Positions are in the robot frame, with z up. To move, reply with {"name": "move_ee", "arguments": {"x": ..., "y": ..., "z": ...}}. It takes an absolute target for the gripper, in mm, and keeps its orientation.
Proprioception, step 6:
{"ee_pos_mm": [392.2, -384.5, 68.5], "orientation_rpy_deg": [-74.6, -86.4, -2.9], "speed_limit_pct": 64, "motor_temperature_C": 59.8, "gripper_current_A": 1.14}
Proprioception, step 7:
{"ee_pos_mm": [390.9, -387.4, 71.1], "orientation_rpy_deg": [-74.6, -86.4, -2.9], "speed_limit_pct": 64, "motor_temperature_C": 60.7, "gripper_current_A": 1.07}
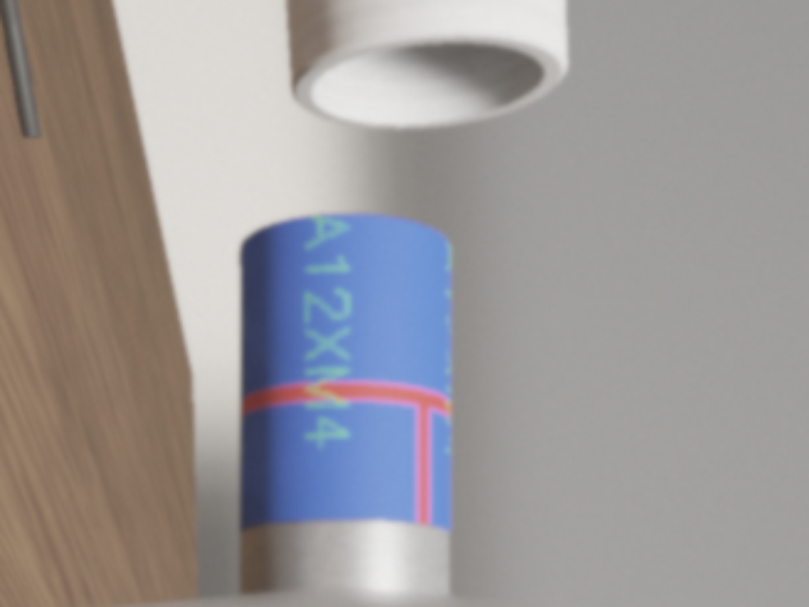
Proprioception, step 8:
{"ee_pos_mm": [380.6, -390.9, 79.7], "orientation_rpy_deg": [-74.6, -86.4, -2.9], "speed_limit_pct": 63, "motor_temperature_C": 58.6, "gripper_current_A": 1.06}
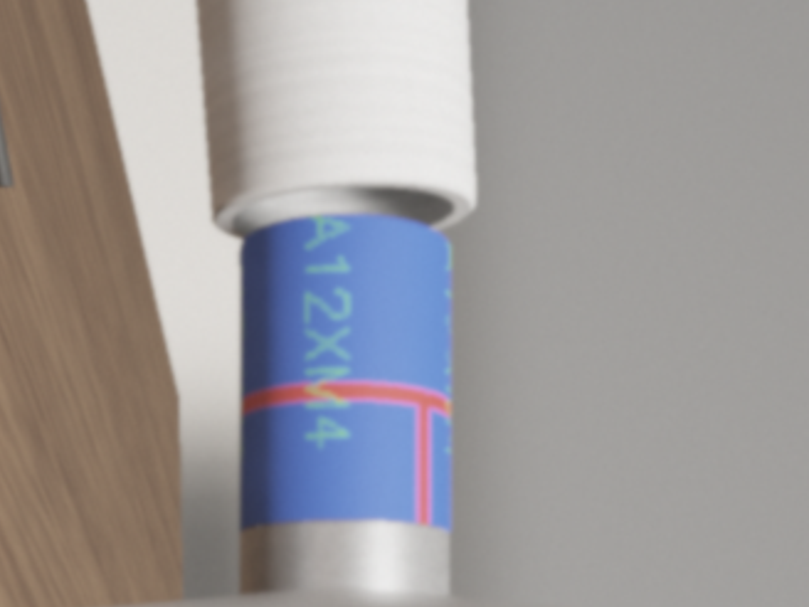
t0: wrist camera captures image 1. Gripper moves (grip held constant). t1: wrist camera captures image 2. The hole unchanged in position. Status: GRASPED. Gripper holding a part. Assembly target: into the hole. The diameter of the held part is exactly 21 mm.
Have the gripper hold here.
{"name": "move_ee", "arguments": {"x": 380.6, "y": -390.9, "z": 79.7}}
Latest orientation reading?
[-74.6, -86.4, -2.9]
